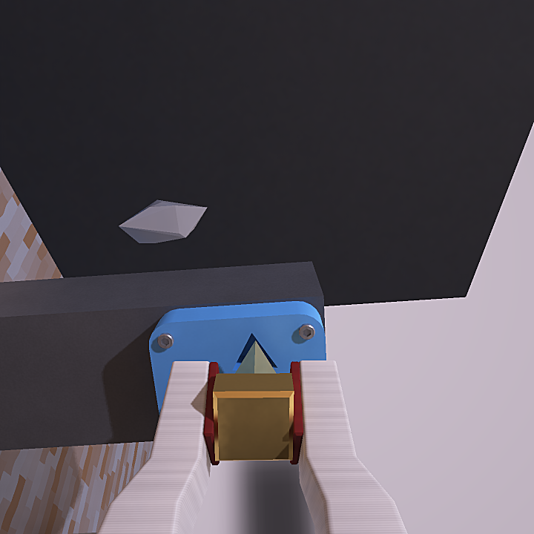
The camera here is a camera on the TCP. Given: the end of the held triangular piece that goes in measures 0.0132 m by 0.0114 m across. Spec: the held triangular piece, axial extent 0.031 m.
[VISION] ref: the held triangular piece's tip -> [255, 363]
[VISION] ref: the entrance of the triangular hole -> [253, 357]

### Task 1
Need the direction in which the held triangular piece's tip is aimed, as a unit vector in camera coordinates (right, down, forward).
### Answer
[-0.02, -0.25, 0.97]

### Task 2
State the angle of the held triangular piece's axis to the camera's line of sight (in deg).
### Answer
27°

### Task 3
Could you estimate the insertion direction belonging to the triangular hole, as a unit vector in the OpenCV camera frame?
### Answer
[0.00, -0.27, 0.96]

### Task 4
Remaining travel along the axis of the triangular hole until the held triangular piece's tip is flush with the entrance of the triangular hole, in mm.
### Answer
6.7 mm

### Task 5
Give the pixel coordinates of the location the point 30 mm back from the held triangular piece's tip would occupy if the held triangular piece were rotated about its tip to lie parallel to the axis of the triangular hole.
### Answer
[251, 429]

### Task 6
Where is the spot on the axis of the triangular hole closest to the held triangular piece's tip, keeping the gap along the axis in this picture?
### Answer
[253, 368]

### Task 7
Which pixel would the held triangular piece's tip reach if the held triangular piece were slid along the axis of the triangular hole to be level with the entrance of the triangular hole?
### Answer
[256, 353]

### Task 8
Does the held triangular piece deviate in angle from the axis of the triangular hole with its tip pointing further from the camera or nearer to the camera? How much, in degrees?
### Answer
Further, 1°

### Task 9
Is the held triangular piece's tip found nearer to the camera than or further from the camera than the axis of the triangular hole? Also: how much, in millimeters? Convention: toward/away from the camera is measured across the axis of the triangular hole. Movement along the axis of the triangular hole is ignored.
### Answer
Nearer, 1.4 mm
